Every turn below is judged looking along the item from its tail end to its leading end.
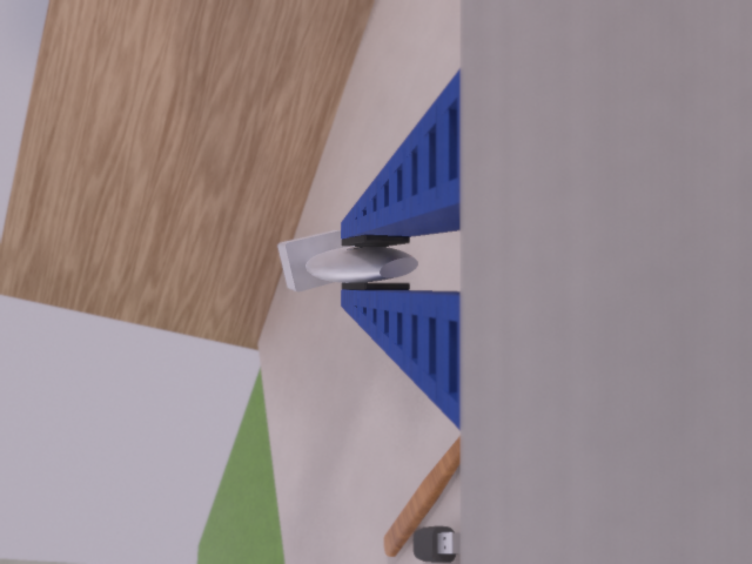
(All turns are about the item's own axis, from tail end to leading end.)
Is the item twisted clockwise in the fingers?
No
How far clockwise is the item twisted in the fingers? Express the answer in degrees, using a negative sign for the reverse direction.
-15
